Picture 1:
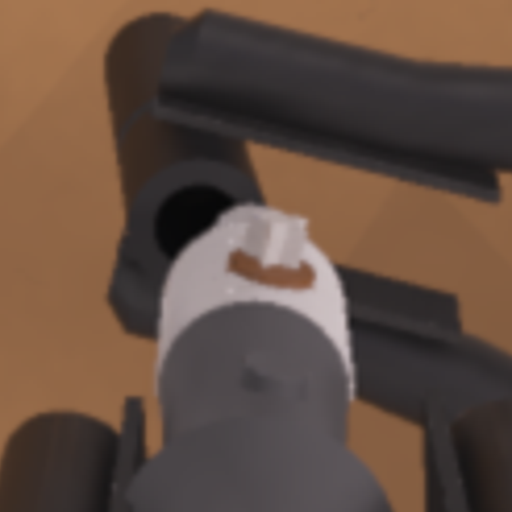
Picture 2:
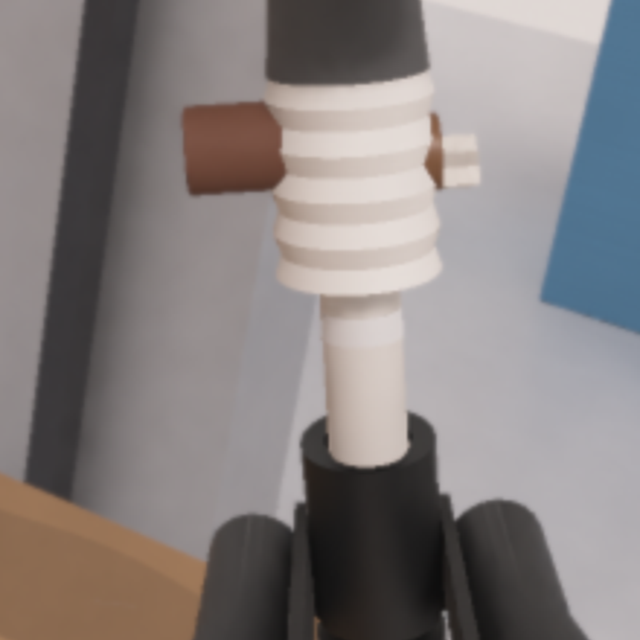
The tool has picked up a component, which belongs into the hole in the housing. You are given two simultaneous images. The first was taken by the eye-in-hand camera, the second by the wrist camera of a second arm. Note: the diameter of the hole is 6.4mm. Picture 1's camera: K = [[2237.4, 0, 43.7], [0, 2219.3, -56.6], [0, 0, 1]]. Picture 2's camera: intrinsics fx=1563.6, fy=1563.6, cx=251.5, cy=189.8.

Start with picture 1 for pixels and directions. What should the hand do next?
Swing the component's rear end 5° right and 4° away from the camera, pivoting on its tip. Shift the component 3.3 mm left and 1.7 mm toward the camera. Then guide it straight in.
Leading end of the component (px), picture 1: (251, 242)
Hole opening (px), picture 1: (199, 227)
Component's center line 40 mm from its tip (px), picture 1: (255, 481)
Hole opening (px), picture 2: (367, 438)
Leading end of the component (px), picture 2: (368, 451)
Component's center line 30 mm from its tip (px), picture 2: (345, 34)
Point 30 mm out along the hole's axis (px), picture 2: (339, 45)
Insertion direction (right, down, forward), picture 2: [0.09, 0.94, 0.34]
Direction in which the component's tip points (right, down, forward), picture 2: [0.07, 0.97, 0.24]
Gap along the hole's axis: 1.0 mm
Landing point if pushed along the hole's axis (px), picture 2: (369, 463)
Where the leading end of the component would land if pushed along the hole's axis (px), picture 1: (250, 237)
